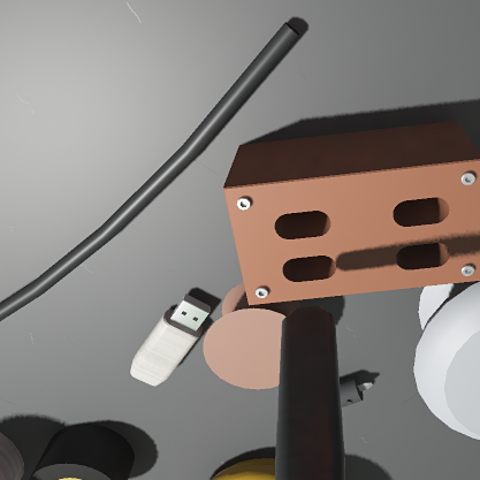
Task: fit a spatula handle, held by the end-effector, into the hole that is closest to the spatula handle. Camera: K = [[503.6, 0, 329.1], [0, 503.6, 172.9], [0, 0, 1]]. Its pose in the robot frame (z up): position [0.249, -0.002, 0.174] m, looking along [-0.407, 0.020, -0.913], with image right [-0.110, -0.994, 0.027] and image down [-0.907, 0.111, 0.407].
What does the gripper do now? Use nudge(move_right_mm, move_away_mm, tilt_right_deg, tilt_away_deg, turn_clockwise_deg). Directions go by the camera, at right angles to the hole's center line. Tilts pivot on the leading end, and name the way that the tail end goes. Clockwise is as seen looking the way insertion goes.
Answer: nudge(0.1, -1.8, -1, -7, 0)
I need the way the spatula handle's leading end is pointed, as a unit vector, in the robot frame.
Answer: [0.12, 0.00, -0.99]
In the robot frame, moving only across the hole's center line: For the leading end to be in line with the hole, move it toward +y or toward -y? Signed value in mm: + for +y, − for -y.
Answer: -0.3
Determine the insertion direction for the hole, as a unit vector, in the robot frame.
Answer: [0.00, 0.00, -1.00]
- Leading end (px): x=308, y=311
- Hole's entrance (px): x=309, y=268
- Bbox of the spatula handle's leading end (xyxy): [292, 305, 324, 317]
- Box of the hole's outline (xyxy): [282, 255, 336, 282]
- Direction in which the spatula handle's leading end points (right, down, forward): [-0.04, -0.51, 0.86]
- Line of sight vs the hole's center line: 35°
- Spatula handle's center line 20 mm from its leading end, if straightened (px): x=307, y=363
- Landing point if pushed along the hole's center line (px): x=309, y=273
